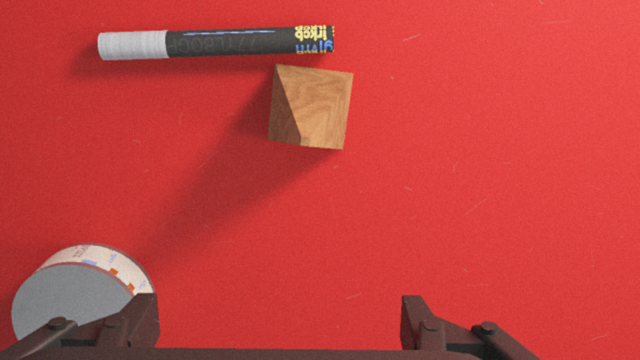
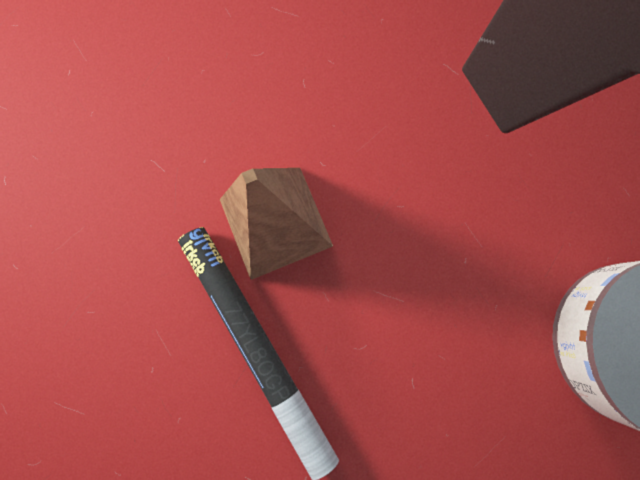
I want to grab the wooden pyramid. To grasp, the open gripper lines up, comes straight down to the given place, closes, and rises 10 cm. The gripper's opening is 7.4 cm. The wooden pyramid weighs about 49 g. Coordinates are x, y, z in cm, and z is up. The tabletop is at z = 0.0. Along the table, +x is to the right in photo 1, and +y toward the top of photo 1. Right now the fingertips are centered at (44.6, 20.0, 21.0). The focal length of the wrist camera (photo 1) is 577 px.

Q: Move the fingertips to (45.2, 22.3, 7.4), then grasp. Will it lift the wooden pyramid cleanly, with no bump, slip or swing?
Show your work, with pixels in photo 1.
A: Open fingertips: (237, 137) and (380, 138)
Their height above the table: 7.4 cm
Way in: clear.
The fingers overlap it by 1.7 cm from their tips.
Width at the pads: 1.3 cm
Once gripped, the pads press on it about 15° from head-on.
Weight: about 49 g
Center of mass: (308, 115), 0.1 cm horizontally from the middle of where it's gripped
The pads can hold that.
Answer: Yes

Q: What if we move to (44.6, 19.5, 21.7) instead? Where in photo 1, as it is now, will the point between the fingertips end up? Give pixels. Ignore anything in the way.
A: (278, 343)

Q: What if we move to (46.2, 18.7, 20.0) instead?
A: (331, 332)

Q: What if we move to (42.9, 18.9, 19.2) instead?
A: (233, 316)

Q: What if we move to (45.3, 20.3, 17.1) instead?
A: (304, 252)

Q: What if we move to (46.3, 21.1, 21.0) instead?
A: (333, 284)

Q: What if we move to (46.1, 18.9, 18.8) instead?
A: (326, 310)
